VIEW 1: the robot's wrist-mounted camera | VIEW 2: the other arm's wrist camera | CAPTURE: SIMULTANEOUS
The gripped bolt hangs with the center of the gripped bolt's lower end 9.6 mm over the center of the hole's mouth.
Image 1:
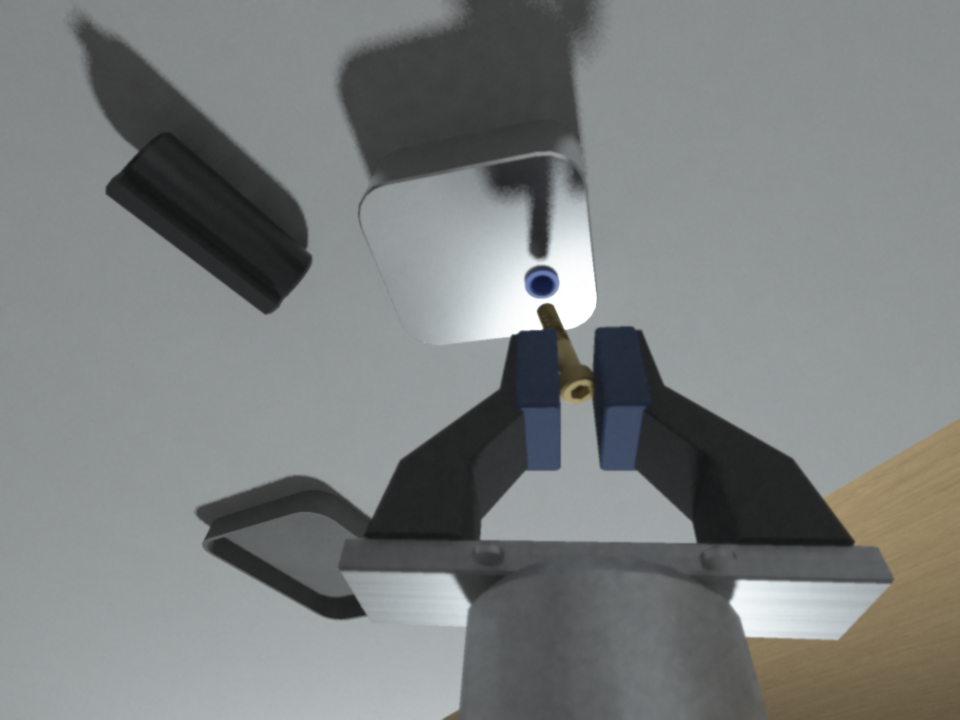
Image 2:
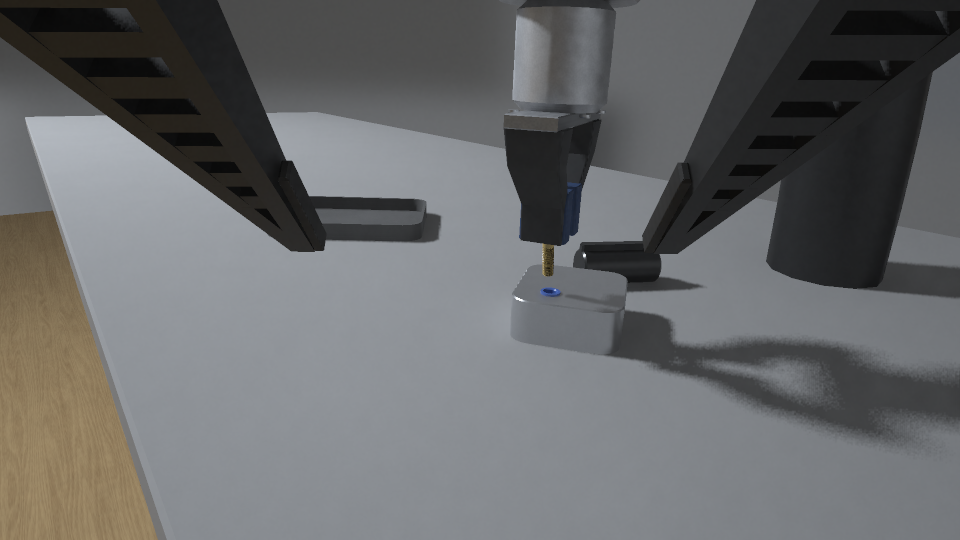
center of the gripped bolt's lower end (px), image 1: (545, 310)
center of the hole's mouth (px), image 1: (542, 285)
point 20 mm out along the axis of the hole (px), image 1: (543, 328)
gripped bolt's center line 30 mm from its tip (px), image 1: (575, 381)
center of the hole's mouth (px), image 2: (550, 291)
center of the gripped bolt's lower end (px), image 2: (548, 273)
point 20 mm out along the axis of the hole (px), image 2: (553, 255)
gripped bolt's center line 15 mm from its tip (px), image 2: (548, 249)
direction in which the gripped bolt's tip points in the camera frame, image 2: [0.05, 0.85, 0.52]
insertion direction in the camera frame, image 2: [-0.03, 0.94, 0.33]
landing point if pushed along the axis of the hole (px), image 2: (546, 290)
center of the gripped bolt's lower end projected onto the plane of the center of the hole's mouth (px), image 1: (545, 290)
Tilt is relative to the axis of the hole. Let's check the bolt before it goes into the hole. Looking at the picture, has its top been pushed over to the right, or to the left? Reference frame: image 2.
Left
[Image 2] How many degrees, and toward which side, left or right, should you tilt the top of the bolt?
3.3 degrees, right
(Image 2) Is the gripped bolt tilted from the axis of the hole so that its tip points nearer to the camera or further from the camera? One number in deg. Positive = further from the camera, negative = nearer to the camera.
+12.8
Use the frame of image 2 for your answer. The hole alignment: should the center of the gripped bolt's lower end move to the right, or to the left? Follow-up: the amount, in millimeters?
right, 2.0 mm
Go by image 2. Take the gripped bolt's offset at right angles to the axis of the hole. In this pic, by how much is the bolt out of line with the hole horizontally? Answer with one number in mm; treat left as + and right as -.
+2.0 mm
